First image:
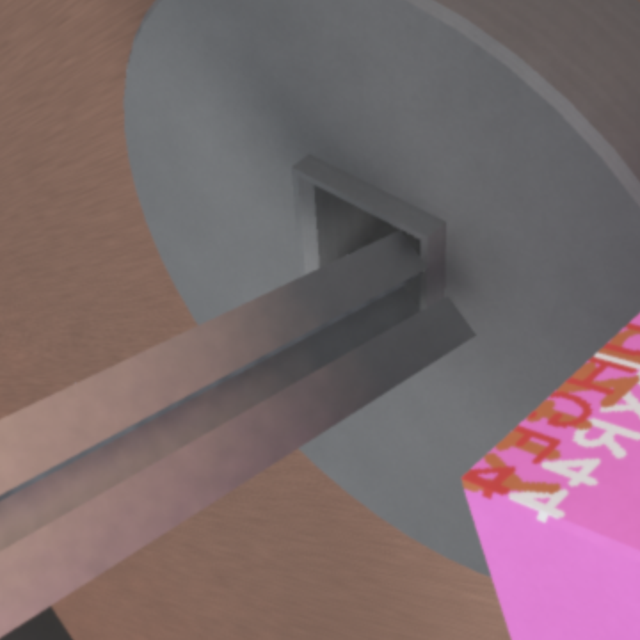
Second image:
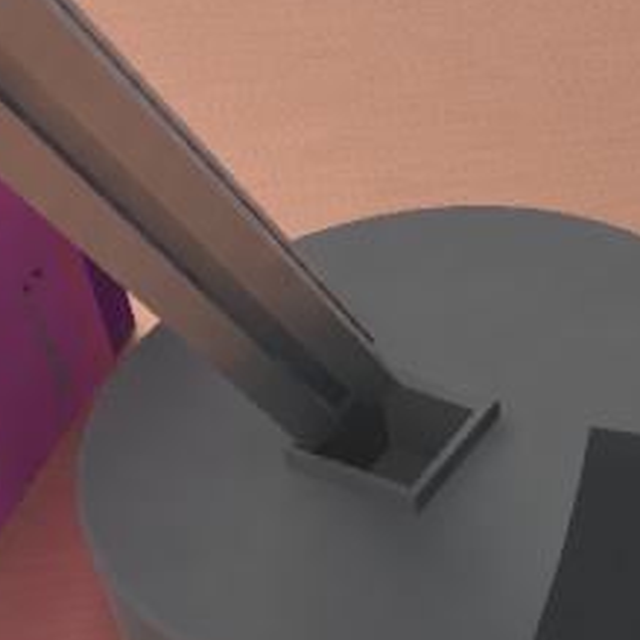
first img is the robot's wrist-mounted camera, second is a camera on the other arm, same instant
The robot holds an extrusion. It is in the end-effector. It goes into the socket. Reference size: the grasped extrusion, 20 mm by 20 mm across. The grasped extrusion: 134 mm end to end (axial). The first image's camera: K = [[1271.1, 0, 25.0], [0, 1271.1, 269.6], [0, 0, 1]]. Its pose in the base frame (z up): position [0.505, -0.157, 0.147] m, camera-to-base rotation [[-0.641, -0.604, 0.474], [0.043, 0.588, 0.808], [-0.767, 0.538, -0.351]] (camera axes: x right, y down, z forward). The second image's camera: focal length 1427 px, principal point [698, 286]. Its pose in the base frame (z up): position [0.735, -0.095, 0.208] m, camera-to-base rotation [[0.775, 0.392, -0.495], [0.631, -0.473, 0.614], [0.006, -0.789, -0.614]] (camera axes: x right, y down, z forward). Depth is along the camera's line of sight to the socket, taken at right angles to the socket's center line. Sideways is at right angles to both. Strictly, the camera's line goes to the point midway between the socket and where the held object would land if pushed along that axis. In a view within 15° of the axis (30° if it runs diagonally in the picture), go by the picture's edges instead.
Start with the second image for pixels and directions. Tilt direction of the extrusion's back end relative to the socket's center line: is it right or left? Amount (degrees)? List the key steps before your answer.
Leading end at [335, 382]
50 mm back along its center line: [181, 229]
If it were straight, that would be at [289, 151]
The difference has a component of 118.5 px left
At about 6.56 px/mm, that's 118.5 / 6.56 = 18.1 mm
Its back end leans asin(18.1 / 50) = 21° that way, so its leading end points right
So: left, 21°
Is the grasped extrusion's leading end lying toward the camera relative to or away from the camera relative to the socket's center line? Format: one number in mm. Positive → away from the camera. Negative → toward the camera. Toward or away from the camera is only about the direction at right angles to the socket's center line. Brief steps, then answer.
The second image: leading end at [335, 382], socket at [392, 423]
The first image: leading end at [393, 312], socket at [358, 263]
Let g be the gap along the axis, d the offset away from the second image's camera, and s the offset to the right in the second image
s ≈ -8.7 mm
In the second image it looks 9.1 mm out along the axis: 0.74 g + 0.67 d + 0.01 s = 9.1
In the first image it looks 9.6 mm across the axis (down is positive): 0.98 d - 0.22 s = 9.6
Solving: g = 5.3 mm, d = 7.8 mm
So: 7.8
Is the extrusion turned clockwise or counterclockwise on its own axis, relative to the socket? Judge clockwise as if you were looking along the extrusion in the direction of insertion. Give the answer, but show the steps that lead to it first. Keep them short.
Across its leading end, its midline runs from [290, 415] to [380, 350]
Matched to the socket, that would run from [309, 430] to [360, 336]
So it's rolled about 35° clockwise
So: clockwise
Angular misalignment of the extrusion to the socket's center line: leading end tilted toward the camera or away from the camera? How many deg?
away, 13°
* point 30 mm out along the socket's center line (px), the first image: [233, 363]
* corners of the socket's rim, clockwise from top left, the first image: [306, 188], [411, 243], [411, 338], [313, 280]
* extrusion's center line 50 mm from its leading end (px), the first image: [207, 416]
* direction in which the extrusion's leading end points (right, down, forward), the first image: [0.70, -0.26, 0.67]
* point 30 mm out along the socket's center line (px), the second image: [370, 294]
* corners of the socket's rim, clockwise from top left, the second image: [377, 370], [475, 403], [409, 480], [306, 443]
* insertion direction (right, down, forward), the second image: [-0.01, 0.79, 0.61]
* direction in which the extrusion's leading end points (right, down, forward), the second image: [0.28, 0.53, 0.80]
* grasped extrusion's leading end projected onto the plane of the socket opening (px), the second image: [339, 404]
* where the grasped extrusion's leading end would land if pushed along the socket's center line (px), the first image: [415, 294]
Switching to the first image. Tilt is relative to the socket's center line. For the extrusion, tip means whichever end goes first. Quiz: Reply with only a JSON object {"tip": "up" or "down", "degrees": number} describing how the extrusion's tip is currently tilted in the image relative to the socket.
{"tip": "down", "degrees": 7}
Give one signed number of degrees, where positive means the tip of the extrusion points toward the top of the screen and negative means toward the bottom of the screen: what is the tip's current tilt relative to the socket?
-7
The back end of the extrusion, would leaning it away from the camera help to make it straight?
Yes
